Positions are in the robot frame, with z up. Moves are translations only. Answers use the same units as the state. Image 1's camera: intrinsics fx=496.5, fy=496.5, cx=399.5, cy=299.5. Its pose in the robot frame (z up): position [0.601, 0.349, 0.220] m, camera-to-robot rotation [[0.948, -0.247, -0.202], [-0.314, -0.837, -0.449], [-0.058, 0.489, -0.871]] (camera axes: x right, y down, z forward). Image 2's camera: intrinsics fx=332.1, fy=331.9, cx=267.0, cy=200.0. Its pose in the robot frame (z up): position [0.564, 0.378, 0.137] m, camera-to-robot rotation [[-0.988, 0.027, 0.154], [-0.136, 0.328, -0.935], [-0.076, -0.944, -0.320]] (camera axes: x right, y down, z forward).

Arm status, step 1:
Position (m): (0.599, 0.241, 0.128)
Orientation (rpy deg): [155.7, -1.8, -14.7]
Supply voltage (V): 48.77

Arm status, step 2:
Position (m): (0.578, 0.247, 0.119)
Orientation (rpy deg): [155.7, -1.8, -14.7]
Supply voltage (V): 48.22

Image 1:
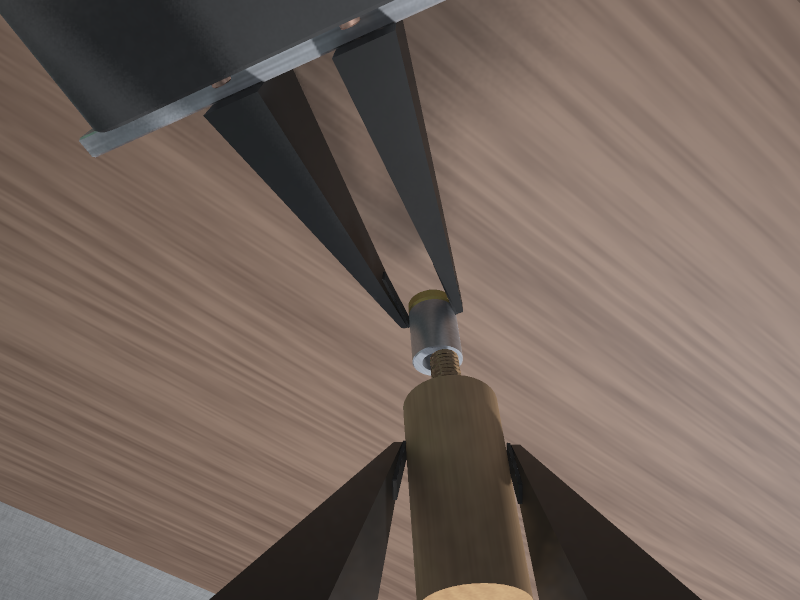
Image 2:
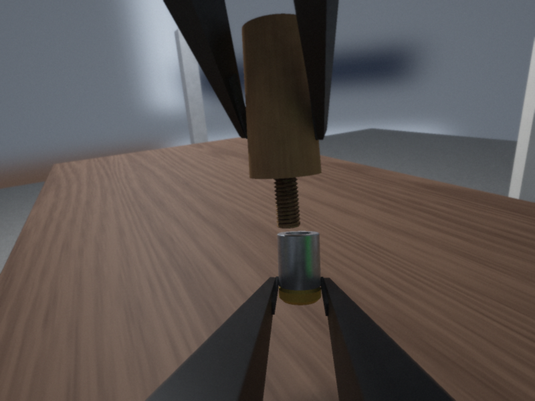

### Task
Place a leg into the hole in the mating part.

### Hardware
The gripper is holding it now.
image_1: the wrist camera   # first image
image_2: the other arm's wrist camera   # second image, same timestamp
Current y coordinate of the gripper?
0.247 m

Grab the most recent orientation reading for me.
[155.7, -1.8, -14.7]
